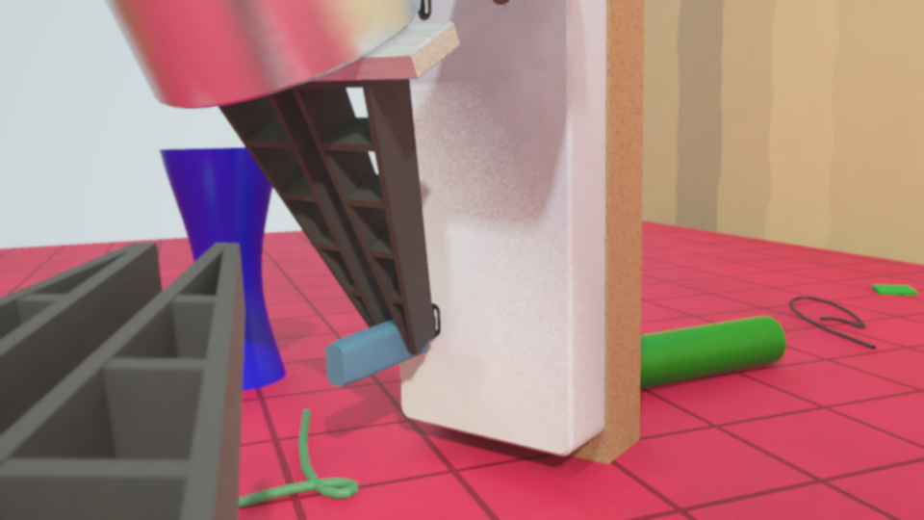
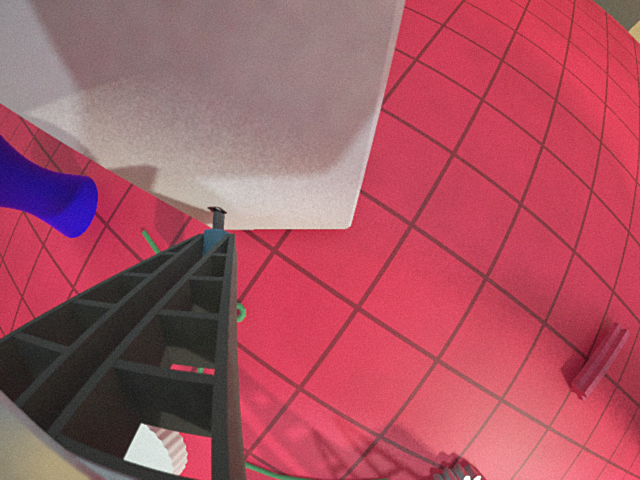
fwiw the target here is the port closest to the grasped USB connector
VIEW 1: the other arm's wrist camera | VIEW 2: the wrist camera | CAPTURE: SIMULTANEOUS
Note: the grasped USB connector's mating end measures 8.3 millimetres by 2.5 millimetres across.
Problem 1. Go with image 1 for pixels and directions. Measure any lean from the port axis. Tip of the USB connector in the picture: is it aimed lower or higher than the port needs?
higher

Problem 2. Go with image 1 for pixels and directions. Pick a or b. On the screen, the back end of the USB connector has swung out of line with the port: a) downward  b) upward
a

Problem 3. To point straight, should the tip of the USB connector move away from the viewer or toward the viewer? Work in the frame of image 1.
away

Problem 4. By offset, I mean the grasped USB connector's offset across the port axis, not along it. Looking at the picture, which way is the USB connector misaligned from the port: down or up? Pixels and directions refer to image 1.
Down

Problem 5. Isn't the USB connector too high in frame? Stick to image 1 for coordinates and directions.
No

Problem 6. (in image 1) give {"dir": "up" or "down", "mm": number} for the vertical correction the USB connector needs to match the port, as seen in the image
{"dir": "up", "mm": 1.9}
